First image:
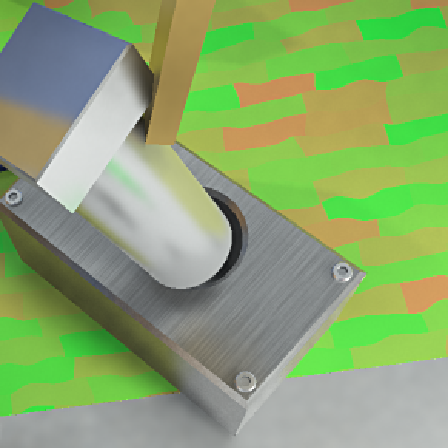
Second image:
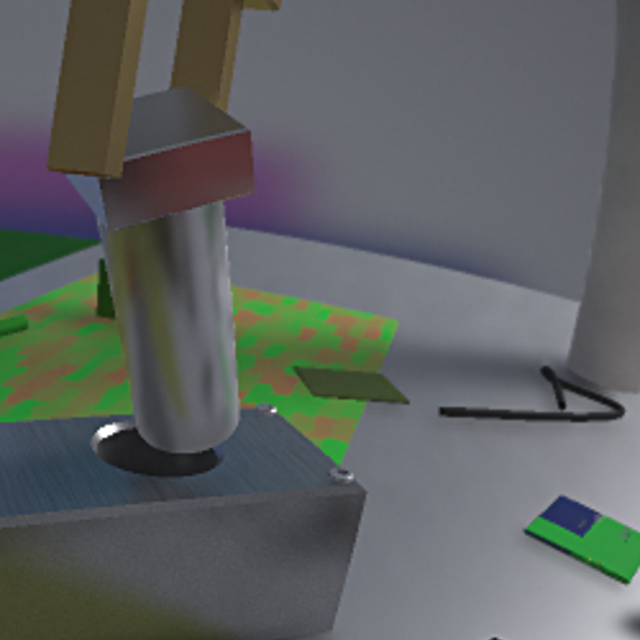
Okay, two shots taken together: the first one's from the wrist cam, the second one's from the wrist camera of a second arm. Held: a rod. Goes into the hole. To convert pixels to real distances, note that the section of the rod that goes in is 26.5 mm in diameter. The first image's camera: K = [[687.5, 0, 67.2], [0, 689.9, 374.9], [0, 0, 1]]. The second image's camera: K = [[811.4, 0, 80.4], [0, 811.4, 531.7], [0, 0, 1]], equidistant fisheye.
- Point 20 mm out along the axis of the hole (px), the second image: [164, 375]
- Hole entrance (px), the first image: [189, 237]
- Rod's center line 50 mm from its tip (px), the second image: [166, 254]
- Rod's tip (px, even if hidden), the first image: [190, 248]
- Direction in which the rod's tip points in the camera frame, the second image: [0.18, 0.63, 0.75]

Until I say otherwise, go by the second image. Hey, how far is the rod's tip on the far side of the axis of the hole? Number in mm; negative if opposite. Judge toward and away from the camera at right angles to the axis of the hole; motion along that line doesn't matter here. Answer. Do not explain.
-4
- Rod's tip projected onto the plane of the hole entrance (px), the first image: [189, 261]

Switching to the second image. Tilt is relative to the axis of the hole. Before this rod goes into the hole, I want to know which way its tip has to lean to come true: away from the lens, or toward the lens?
Toward the lens
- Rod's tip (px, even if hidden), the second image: [188, 422]
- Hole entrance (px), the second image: [157, 446]
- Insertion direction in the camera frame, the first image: [0.15, 0.25, 0.96]
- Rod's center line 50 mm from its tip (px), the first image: [109, 165]
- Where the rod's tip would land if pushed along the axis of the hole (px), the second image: [184, 455]

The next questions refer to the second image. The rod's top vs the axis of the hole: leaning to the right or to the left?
Left

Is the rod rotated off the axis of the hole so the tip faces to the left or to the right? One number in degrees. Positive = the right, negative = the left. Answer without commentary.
10
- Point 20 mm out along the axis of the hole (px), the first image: [190, 205]
